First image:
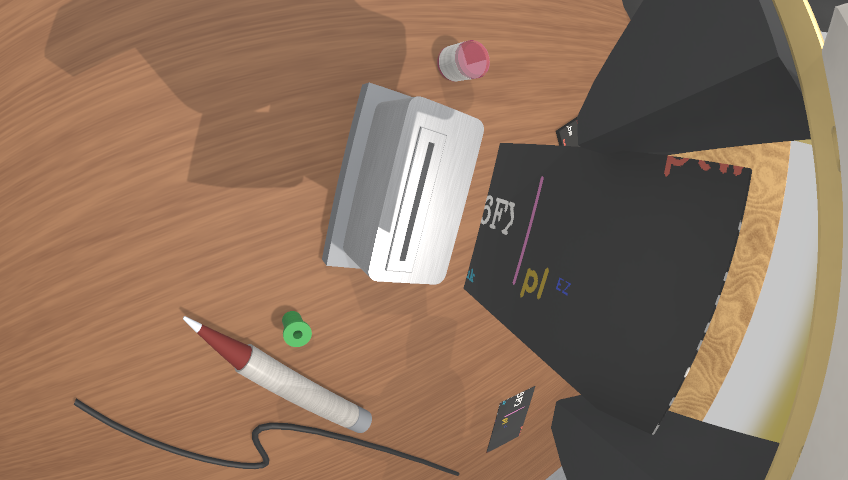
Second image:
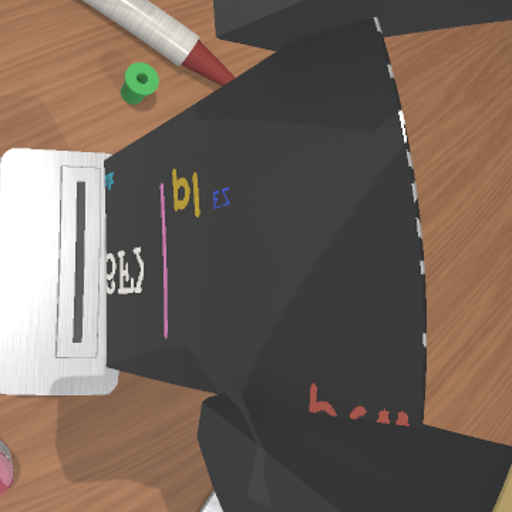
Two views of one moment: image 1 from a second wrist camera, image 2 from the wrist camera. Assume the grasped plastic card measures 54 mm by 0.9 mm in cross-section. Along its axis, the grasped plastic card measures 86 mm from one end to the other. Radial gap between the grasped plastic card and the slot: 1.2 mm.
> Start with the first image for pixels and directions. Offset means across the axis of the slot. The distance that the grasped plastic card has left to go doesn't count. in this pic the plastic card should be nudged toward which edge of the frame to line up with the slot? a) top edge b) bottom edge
b
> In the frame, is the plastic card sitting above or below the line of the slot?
Above
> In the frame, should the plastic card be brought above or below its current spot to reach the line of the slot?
Below
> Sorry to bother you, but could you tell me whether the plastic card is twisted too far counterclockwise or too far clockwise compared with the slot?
Counterclockwise
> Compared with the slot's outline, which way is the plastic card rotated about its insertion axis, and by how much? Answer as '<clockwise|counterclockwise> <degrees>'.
counterclockwise 2
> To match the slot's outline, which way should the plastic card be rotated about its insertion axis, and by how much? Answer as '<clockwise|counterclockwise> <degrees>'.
clockwise 2
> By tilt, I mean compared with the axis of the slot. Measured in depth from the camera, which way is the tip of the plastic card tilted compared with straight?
Away from the camera
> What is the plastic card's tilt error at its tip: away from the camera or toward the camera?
The tip is off by 12° away from the camera.
